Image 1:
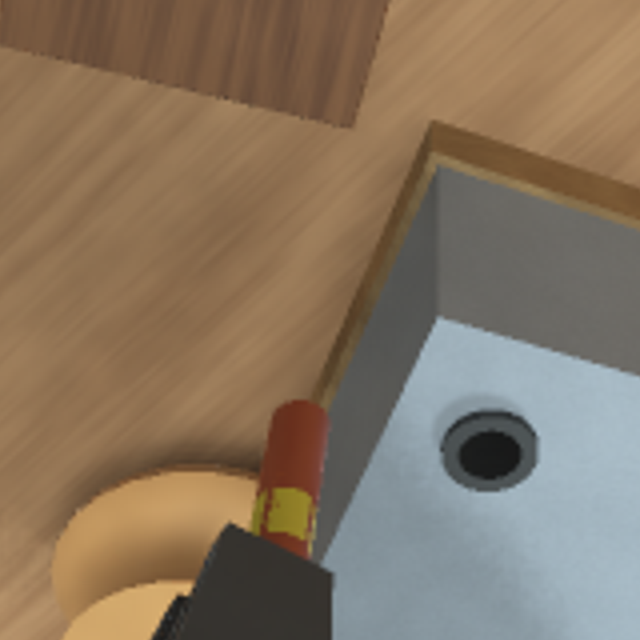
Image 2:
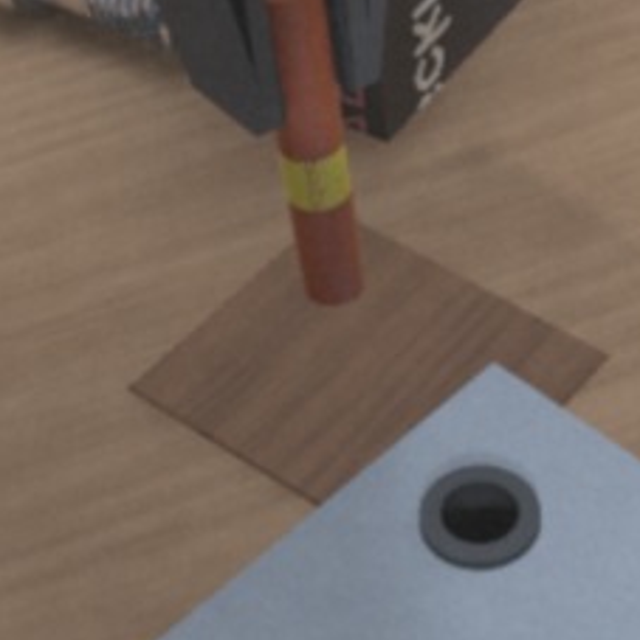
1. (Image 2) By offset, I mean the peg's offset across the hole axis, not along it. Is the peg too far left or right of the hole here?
left

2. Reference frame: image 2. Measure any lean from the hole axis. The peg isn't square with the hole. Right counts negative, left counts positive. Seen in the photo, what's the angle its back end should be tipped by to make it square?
-2.2°

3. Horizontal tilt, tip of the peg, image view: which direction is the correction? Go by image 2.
Left

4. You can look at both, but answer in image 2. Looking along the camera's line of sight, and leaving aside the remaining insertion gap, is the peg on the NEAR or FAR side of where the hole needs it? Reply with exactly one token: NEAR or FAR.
FAR

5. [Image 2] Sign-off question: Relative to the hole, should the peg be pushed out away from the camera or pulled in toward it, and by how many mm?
In toward the camera, 22 mm

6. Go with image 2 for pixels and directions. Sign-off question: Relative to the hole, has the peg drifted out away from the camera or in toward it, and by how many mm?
Out away from the camera, 22 mm
